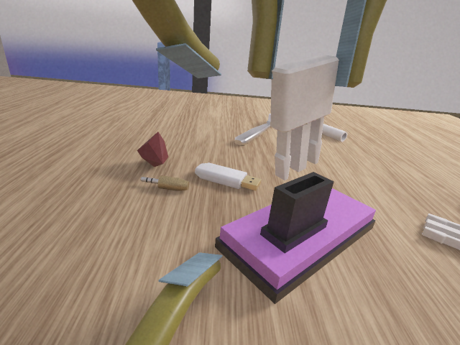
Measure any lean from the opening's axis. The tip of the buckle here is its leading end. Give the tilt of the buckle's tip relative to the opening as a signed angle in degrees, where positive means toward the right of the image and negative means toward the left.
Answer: +6°

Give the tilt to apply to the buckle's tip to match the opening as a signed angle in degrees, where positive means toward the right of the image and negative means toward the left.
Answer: -6°

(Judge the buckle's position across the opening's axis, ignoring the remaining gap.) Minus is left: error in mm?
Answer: -5.0 mm

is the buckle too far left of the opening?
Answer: yes

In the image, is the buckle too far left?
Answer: Yes

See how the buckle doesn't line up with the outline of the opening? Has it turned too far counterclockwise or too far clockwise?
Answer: clockwise

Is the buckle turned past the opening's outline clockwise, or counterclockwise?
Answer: clockwise

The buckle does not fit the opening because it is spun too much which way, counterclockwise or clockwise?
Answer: clockwise

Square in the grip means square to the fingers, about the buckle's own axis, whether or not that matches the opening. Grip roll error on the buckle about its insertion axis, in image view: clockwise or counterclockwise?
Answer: counterclockwise

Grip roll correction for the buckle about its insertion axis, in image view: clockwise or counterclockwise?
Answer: clockwise

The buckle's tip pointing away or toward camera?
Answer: away

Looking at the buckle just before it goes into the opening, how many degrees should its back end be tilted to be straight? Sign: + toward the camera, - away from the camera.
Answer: -8°

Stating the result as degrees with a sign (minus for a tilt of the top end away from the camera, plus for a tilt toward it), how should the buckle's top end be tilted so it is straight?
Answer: -8°

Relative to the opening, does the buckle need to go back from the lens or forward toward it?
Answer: Back from the lens, 7.9 mm.

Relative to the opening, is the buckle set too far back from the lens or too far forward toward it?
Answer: Too far forward toward the lens, 7.9 mm.
